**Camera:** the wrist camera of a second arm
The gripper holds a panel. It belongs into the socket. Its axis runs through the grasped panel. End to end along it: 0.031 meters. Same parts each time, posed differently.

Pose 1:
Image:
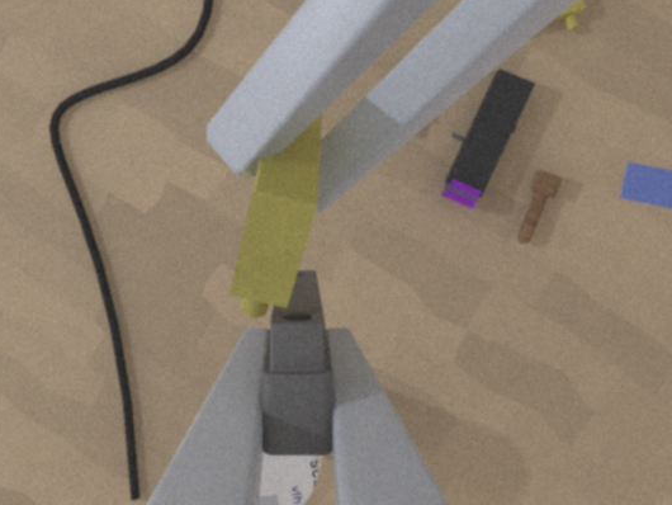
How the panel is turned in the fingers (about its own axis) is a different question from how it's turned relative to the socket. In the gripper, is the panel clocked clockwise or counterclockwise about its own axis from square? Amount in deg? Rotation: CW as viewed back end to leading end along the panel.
30.8 degrees counterclockwise

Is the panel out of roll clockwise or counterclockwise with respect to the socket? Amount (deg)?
0.1 degrees clockwise

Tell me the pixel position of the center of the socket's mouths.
(297, 291)

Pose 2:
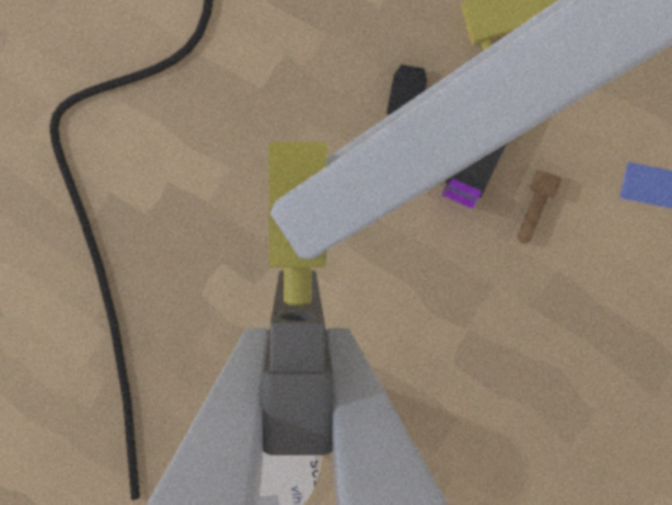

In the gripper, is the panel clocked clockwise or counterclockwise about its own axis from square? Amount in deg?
0.0 degrees

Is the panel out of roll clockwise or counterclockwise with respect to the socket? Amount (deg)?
0.0 degrees

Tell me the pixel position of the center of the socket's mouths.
(297, 291)

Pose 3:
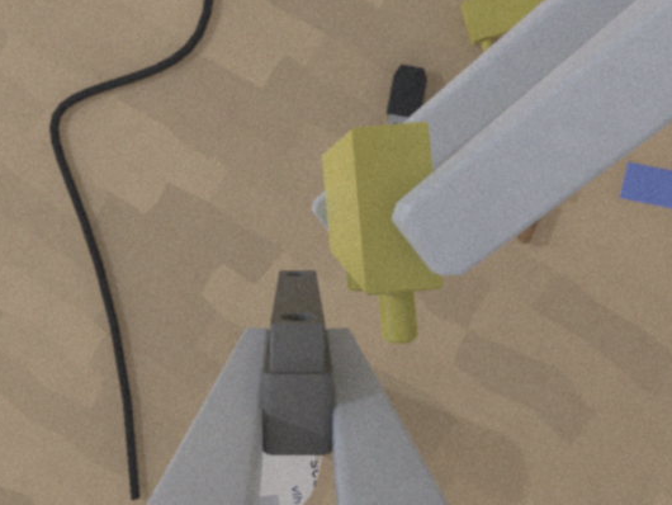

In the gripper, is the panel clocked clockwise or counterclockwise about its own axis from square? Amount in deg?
6.8 degrees clockwise

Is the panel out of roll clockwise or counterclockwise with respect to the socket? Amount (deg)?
1.7 degrees counterclockwise

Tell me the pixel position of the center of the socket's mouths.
(297, 291)

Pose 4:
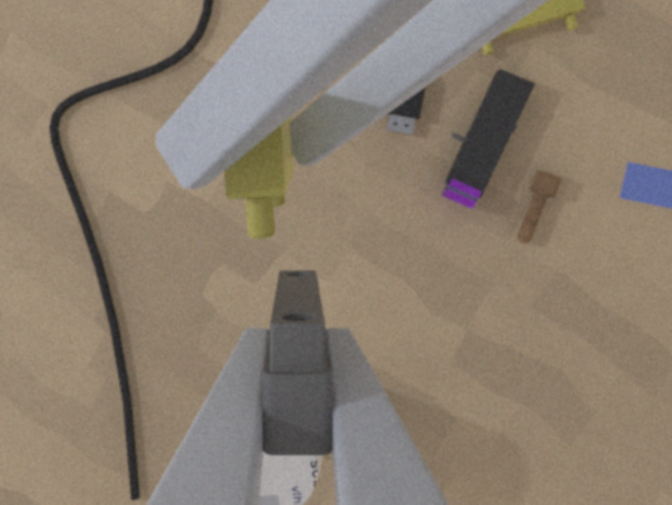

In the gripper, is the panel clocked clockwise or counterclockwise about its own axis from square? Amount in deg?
23.0 degrees counterclockwise

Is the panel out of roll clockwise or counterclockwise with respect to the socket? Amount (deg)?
1.3 degrees clockwise

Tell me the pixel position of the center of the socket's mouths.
(297, 291)

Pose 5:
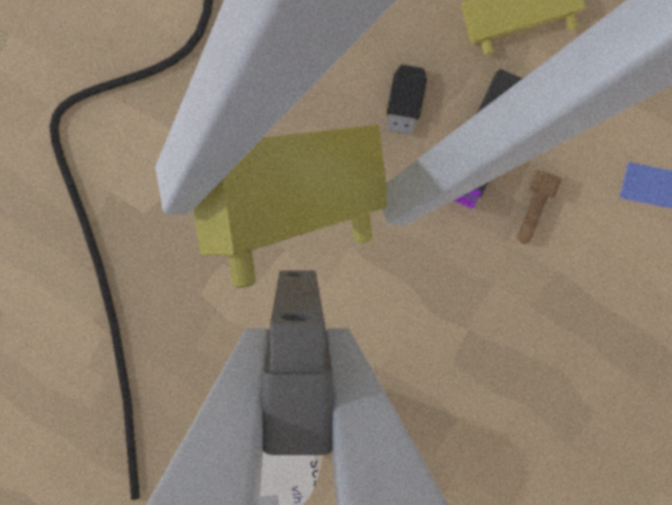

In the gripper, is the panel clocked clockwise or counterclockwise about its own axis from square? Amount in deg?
10.8 degrees counterclockwise

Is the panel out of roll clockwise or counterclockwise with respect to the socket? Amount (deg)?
41.0 degrees clockwise

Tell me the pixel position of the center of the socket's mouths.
(297, 291)

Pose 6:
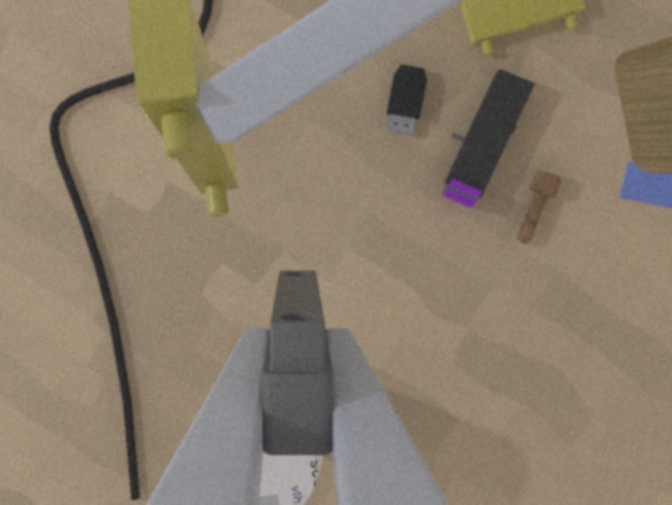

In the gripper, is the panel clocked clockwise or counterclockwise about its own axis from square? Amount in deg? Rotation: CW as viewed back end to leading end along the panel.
18.2 degrees clockwise

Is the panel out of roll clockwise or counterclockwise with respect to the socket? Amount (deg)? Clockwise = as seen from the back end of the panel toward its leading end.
0.2 degrees clockwise

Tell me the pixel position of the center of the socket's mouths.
(297, 291)

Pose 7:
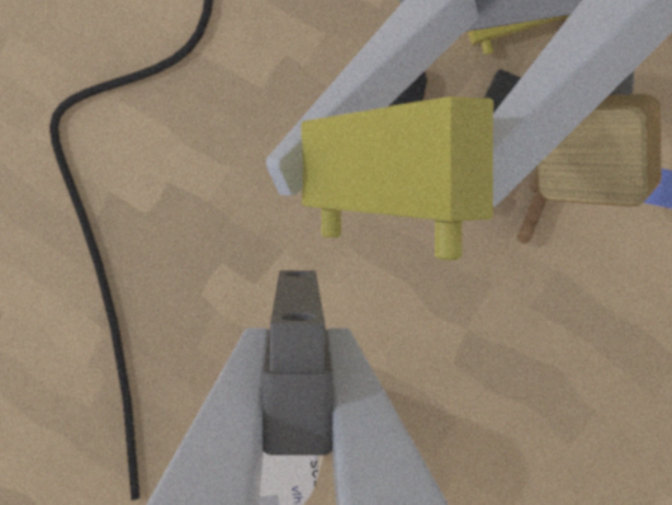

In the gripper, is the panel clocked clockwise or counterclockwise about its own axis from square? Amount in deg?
19.0 degrees clockwise

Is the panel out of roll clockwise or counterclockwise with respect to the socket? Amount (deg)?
27.3 degrees counterclockwise

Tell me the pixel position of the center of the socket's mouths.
(297, 291)
